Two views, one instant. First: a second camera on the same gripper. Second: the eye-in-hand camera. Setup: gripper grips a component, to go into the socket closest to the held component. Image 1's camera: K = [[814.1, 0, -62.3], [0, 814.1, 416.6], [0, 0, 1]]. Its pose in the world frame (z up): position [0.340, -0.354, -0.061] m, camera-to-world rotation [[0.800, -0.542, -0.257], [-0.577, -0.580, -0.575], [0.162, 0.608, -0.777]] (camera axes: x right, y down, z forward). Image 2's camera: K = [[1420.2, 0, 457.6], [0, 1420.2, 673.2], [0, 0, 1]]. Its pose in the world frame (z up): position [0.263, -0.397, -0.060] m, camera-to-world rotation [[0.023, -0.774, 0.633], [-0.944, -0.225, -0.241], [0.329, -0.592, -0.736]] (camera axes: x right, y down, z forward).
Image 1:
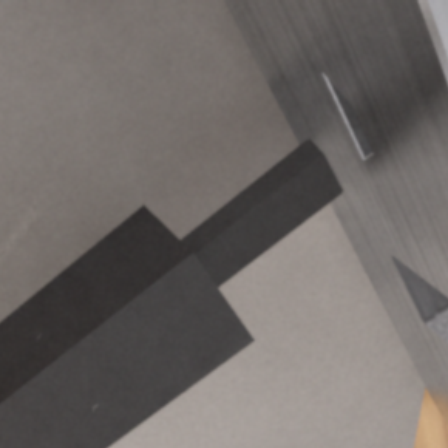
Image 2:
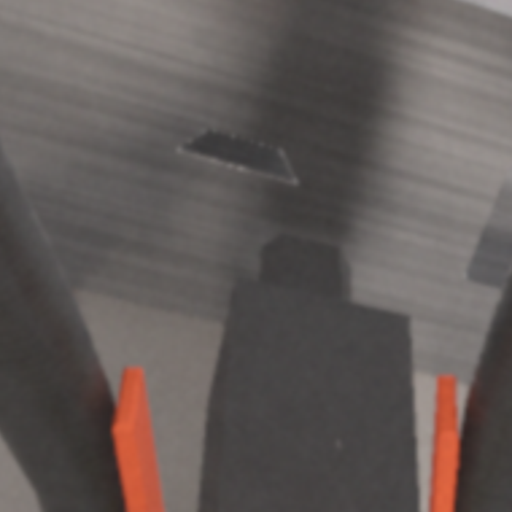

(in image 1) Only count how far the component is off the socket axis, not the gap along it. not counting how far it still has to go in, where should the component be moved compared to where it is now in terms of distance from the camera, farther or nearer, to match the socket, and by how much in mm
nearer, 8.7 mm
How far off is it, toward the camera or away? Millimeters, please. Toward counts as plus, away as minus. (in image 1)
-8.7 mm
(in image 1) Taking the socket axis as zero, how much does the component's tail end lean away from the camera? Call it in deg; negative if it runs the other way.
-1
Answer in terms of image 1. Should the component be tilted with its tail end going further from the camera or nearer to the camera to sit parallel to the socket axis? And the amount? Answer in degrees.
1° further
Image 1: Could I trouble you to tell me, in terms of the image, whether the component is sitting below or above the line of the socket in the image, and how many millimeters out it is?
Below, 2.1 mm
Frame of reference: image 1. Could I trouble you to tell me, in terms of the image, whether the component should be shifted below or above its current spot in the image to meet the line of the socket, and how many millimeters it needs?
Above, 2.1 mm
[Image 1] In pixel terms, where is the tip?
(329, 170)
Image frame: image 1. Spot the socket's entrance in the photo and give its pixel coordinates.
(352, 123)
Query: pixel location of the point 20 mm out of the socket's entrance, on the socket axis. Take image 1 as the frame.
(150, 275)
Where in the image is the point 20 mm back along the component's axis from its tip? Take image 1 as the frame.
(154, 305)
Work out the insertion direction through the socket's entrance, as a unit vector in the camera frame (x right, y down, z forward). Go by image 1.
[0.76, -0.58, -0.29]
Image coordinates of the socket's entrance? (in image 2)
(241, 153)
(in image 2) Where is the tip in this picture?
(308, 247)
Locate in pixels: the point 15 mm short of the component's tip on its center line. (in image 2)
(306, 362)
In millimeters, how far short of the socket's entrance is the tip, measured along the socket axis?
1.5 mm
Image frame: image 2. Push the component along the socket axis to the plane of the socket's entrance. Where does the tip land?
(309, 236)
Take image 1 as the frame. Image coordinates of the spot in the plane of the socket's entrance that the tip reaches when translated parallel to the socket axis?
(344, 159)
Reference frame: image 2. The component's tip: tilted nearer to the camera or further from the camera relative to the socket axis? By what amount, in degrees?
2° further
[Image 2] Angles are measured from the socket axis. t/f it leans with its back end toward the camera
true
